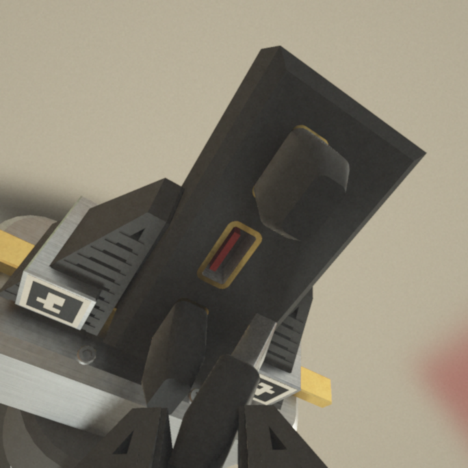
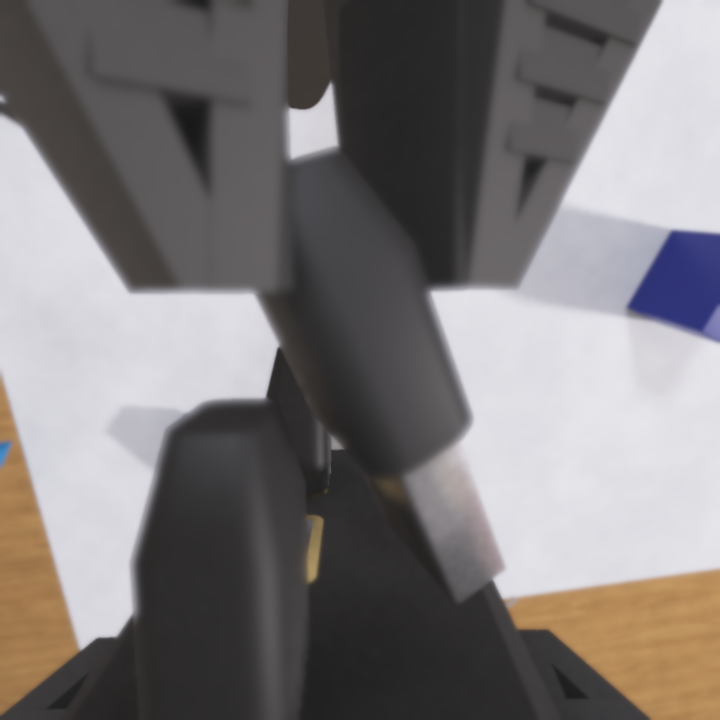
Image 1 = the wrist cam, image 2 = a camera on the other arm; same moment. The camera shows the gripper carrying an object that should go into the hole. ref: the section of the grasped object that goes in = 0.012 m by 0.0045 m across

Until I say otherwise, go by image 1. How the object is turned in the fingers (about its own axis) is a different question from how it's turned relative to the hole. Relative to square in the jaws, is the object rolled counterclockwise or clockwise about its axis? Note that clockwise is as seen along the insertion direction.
clockwise
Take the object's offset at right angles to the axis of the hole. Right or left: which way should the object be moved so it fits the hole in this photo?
left
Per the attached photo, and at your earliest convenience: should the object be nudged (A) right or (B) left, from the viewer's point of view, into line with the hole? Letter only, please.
B
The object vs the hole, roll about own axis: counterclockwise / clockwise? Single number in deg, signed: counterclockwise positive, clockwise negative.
20
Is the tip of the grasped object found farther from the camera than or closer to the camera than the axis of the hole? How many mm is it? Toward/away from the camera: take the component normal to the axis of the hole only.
farther, 16 mm
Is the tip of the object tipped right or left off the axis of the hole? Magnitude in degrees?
right, 27°
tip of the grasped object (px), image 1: (260, 336)
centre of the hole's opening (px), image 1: (228, 256)
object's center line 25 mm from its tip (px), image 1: (198, 452)
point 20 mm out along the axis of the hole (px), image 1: (230, 326)
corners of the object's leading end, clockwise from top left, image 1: (256, 311), (277, 321), (263, 360), (244, 350)
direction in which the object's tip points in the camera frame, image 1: [0.42, -0.45, 0.78]
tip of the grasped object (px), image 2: (438, 541)
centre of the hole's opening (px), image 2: (283, 546)
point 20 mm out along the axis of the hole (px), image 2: (276, 343)
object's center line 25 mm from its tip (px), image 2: (312, 246)
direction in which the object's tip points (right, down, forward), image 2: [0.36, 0.84, 0.39]
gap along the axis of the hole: 5 mm
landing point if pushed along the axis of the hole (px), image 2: (438, 603)
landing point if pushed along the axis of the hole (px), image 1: (257, 319)
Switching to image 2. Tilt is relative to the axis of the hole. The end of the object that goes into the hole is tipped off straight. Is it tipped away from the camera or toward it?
away
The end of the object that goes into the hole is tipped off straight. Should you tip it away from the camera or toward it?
toward
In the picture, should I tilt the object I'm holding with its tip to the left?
Yes
